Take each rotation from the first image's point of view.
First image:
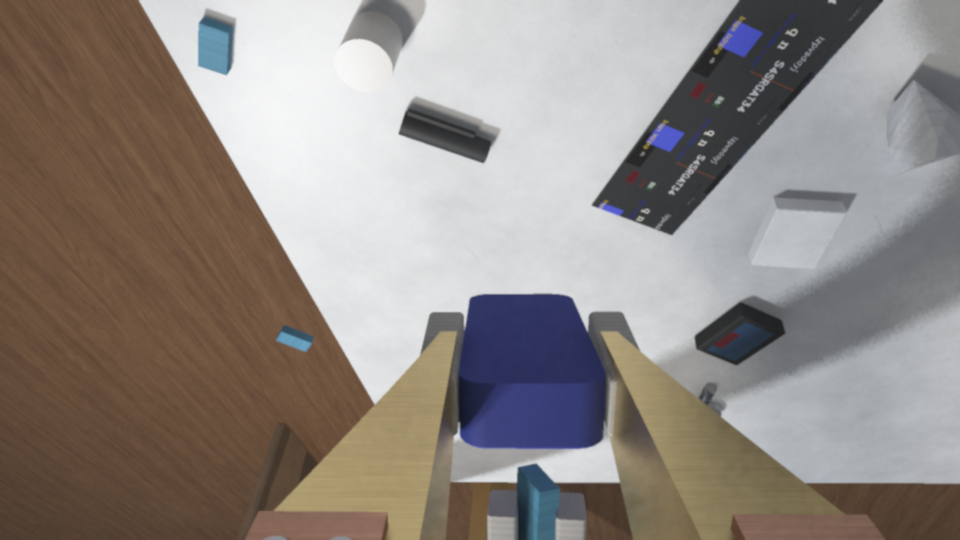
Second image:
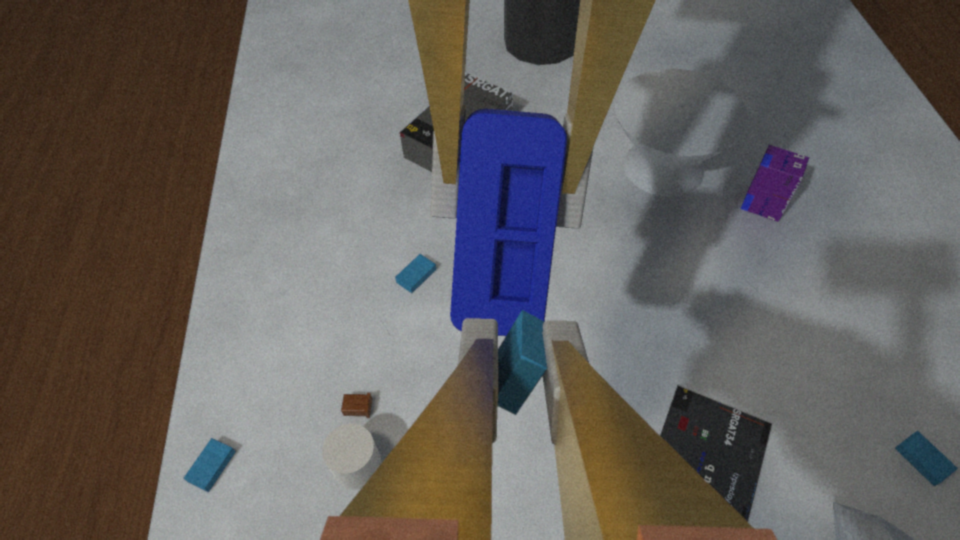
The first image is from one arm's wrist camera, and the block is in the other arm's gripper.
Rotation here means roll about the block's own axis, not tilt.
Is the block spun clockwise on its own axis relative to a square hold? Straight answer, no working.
No
